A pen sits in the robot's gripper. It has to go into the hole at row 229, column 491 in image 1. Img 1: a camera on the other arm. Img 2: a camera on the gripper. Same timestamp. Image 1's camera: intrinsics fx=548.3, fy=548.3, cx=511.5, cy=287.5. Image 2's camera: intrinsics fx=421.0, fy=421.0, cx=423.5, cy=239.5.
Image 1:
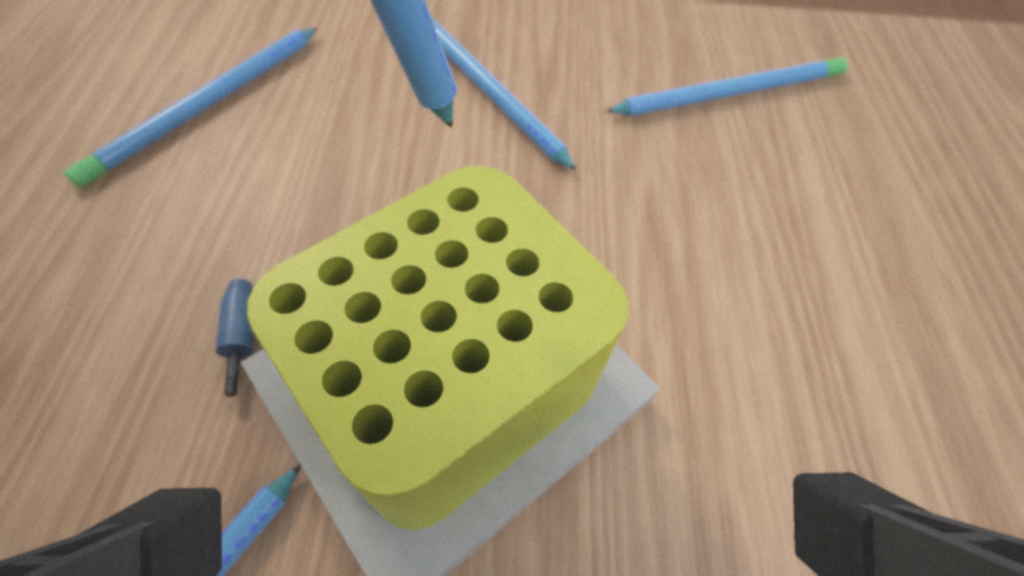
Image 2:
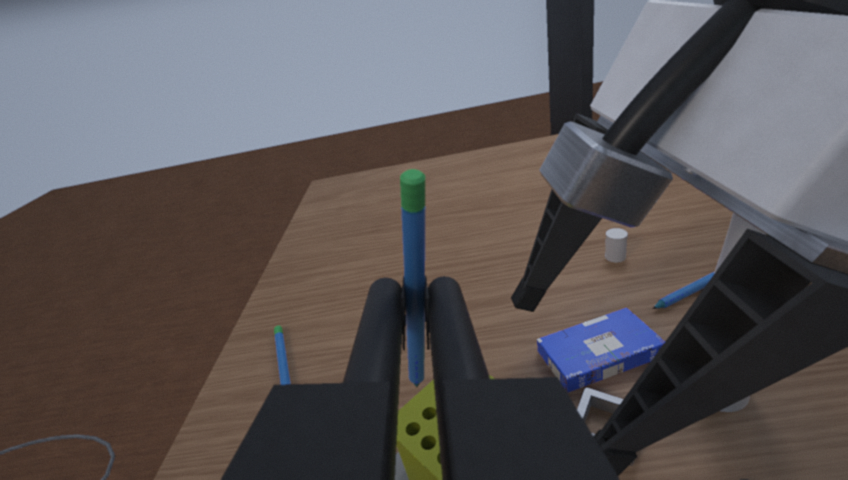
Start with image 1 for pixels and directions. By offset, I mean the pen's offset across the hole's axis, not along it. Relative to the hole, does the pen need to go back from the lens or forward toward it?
Forward toward the lens, 2 mm.
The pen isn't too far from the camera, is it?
Yes, it is.
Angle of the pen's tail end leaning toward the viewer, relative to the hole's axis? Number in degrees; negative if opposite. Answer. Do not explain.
9
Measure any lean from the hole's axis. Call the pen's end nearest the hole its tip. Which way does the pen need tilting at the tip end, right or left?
Left
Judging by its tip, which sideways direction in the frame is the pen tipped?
Right
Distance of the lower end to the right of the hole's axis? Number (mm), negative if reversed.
-8
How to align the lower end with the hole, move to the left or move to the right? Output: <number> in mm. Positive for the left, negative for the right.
-8
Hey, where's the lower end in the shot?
x=450, y=125
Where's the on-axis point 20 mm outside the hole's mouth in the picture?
x=492, y=171
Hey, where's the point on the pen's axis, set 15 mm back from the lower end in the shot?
x=426, y=69
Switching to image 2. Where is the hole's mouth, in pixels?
x=429, y=413
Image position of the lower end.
x=416, y=386
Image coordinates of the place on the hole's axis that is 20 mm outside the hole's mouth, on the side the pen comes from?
x=422, y=388
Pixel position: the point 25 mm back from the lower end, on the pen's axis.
x=416, y=357
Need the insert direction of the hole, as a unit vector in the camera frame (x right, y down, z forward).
[0.19, 0.84, 0.50]
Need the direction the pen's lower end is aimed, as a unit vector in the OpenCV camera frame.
[0.00, 0.75, 0.67]
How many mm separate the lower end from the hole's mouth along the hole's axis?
31 mm
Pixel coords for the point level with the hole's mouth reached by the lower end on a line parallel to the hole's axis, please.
x=428, y=427
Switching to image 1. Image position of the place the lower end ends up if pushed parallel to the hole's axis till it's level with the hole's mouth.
x=457, y=225
